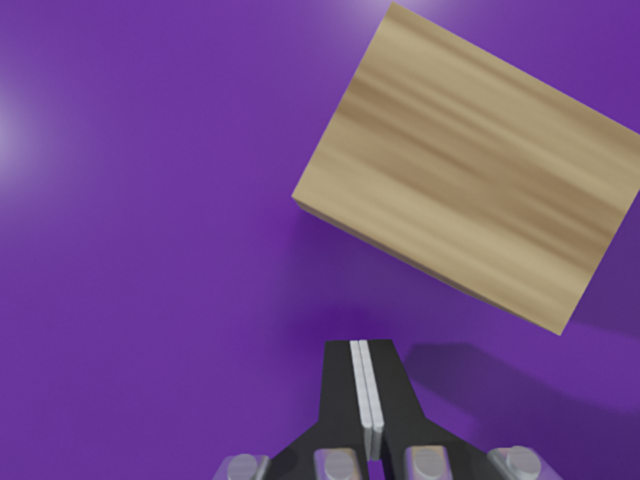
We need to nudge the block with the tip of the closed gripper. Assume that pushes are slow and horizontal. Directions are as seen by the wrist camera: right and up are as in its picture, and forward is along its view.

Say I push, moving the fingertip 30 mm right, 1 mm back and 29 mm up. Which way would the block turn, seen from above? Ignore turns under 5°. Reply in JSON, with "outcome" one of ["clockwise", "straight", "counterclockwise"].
{"outcome": "counterclockwise"}

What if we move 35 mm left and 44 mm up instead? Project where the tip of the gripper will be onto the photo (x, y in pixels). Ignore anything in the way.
(219, 179)

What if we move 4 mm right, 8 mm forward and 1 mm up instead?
(371, 342)

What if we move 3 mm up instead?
(357, 346)
